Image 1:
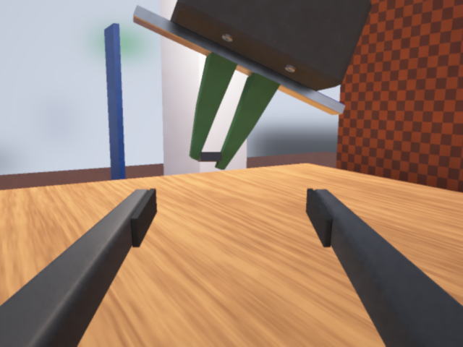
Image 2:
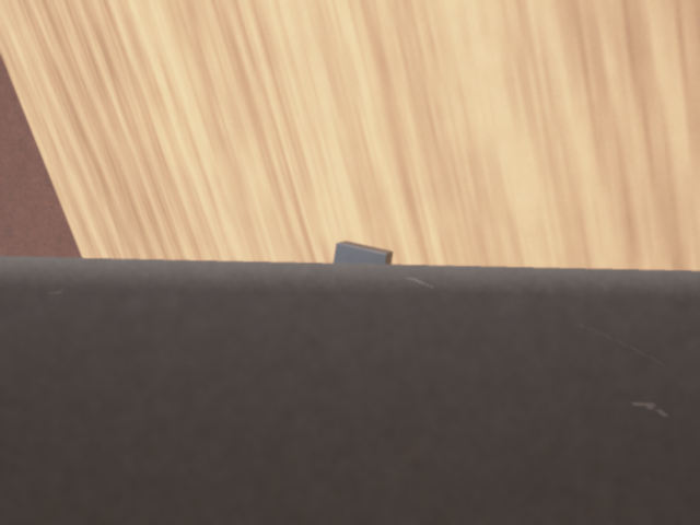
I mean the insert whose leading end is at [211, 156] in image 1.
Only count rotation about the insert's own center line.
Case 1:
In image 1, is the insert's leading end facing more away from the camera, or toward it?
Toward

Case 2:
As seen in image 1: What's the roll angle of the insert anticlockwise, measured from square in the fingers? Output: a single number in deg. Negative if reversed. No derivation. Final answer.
21.7
